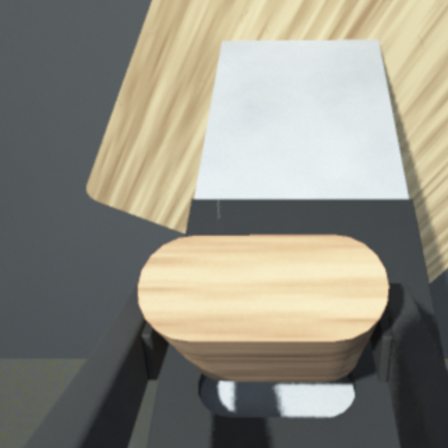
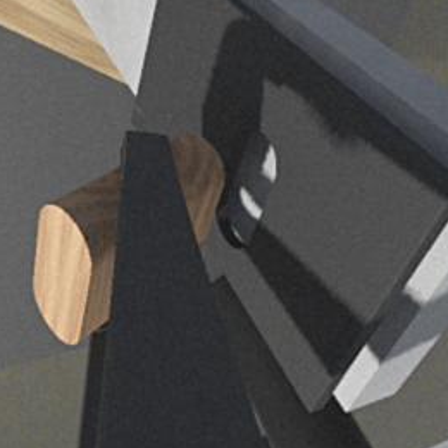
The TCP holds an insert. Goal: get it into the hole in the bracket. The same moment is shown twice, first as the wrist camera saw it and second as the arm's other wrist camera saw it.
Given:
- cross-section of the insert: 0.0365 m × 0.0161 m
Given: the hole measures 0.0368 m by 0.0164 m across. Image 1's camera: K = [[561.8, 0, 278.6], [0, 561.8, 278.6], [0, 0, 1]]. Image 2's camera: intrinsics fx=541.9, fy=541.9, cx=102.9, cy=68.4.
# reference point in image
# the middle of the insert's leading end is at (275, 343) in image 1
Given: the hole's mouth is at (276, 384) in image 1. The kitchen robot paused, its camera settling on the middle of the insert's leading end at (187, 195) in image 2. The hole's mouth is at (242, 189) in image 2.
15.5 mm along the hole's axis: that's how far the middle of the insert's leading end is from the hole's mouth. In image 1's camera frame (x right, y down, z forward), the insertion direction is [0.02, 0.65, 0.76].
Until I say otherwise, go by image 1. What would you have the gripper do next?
Swing the insert's rear end 2 degrees right and 22 degrees away from the camera, pivoting on its leading end. Shift the insert 1.0 mm towards the camera. Then guide it straight in.
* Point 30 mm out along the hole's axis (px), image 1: (273, 306)
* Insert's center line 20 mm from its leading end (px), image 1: (269, 320)
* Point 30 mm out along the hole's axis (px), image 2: (136, 207)
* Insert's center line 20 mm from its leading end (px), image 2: (130, 232)
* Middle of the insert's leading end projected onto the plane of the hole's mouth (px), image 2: (240, 186)
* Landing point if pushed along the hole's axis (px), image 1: (276, 381)
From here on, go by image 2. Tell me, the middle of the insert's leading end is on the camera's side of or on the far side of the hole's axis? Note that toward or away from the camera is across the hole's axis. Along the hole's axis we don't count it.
Far side
